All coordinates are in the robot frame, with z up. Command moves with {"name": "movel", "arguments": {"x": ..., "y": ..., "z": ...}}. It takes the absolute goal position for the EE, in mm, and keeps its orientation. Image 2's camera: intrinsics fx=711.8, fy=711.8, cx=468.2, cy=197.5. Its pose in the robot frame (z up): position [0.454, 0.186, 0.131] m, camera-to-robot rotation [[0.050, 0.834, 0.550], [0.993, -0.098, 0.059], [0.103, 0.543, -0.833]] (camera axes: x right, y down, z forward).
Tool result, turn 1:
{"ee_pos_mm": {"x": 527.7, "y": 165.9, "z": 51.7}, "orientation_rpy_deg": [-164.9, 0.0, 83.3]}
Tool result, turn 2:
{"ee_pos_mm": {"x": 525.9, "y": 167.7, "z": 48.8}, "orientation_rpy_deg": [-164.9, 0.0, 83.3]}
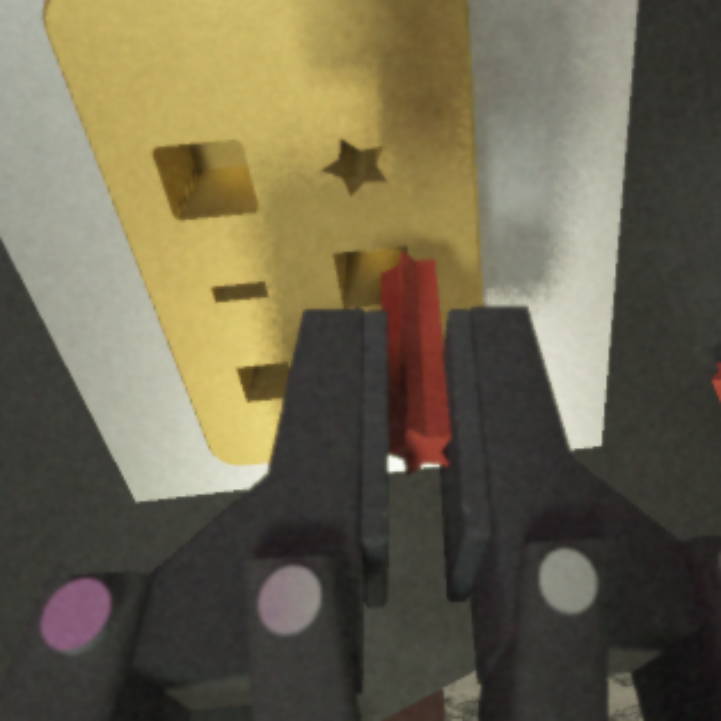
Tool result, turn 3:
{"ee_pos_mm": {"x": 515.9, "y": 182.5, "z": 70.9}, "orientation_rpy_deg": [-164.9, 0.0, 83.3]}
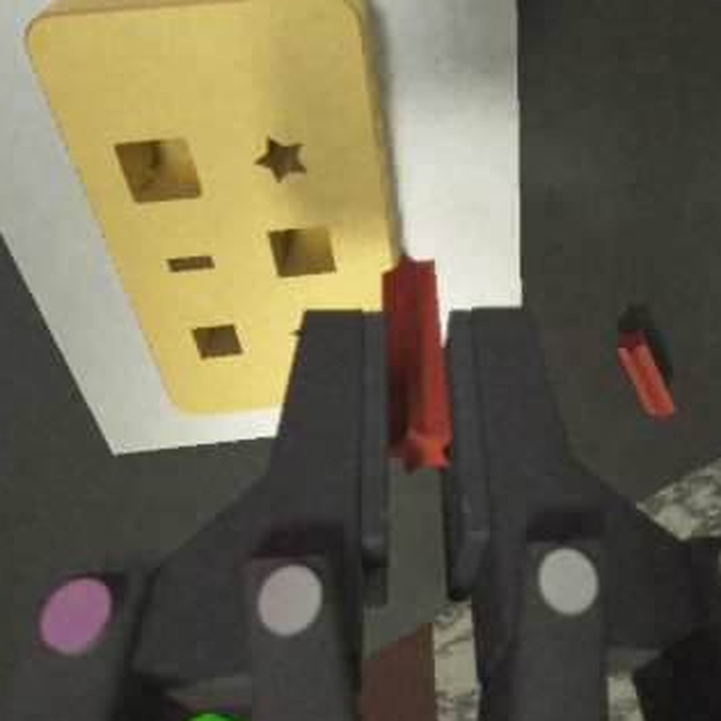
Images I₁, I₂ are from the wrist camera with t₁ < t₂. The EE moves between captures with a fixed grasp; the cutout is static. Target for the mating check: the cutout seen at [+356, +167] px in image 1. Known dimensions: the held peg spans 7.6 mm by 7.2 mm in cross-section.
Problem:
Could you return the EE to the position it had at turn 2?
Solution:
{"name": "movel", "arguments": {"x": 525.9, "y": 167.7, "z": 48.8}}
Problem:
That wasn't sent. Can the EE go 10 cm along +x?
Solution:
{"name": "movel", "arguments": {"x": 615.9, "y": 182.5, "z": 70.9}}
